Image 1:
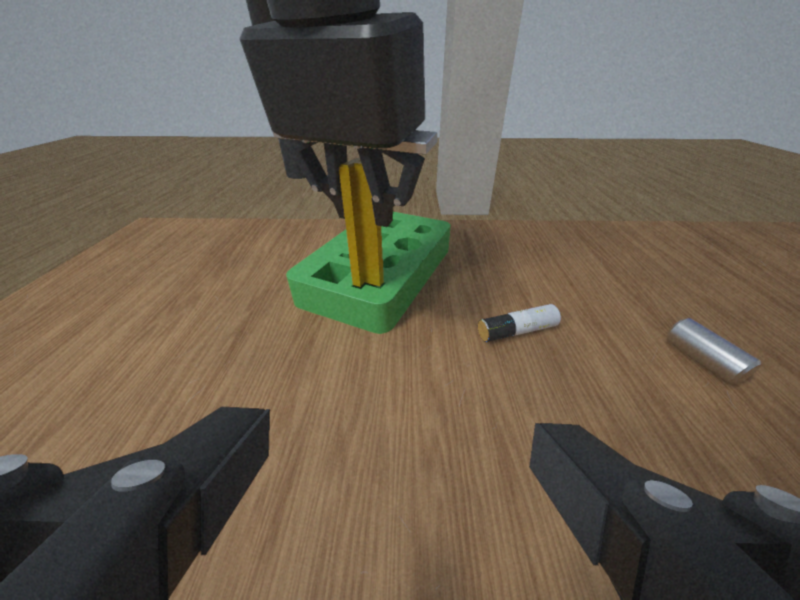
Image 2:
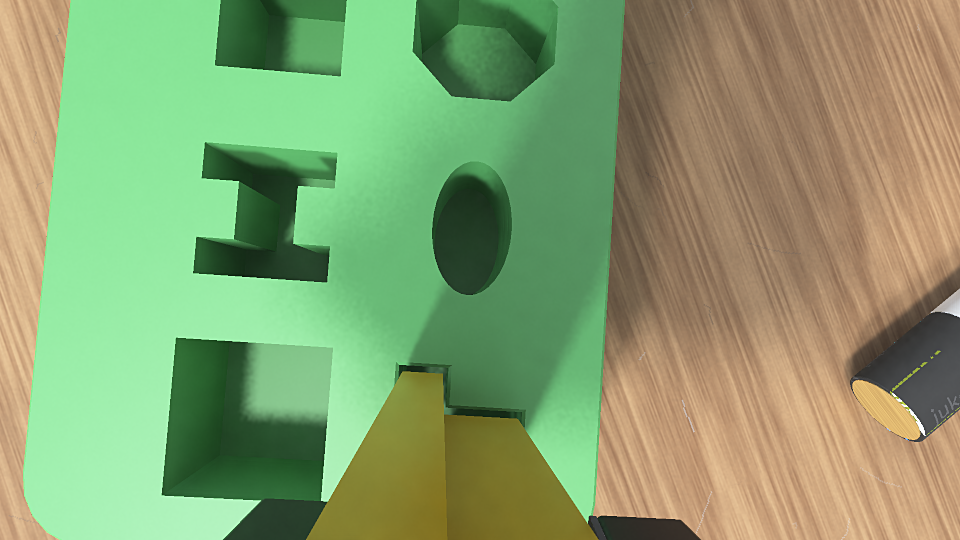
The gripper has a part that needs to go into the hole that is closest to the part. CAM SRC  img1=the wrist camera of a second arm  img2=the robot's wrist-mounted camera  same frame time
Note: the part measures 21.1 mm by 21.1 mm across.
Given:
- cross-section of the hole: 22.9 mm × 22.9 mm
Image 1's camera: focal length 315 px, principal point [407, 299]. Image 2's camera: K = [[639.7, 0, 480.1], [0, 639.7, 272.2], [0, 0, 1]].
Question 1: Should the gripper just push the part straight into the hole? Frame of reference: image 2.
Yes. It's lined up and straight, so slide it straight in.
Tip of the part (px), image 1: [370, 282]
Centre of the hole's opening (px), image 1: [370, 282]
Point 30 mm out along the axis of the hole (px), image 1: [368, 250]
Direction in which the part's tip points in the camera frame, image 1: [-0.01, 0.79, 0.61]
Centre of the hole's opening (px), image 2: [457, 432]
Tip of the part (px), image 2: [457, 433]
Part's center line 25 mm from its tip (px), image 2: [462, 468]
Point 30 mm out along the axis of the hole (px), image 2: [462, 479]
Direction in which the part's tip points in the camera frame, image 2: [-0.06, 0.05, 1.00]
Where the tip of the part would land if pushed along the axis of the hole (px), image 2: [457, 432]
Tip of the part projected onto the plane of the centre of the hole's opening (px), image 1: [370, 282]
